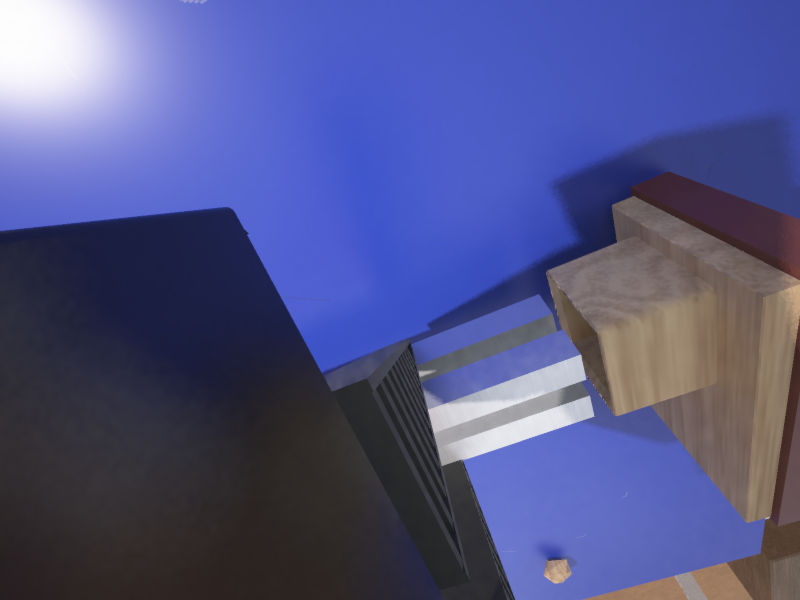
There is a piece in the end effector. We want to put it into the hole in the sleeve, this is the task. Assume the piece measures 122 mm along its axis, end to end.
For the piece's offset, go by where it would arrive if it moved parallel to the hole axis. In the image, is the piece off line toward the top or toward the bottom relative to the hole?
Toward the bottom

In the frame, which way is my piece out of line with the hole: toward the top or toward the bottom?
bottom

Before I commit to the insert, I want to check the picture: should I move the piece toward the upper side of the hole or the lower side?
Move it toward the upper side in the picture.

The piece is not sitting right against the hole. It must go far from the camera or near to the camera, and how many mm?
Far from the camera, by 2.6 mm.

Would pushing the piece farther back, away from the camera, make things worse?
No
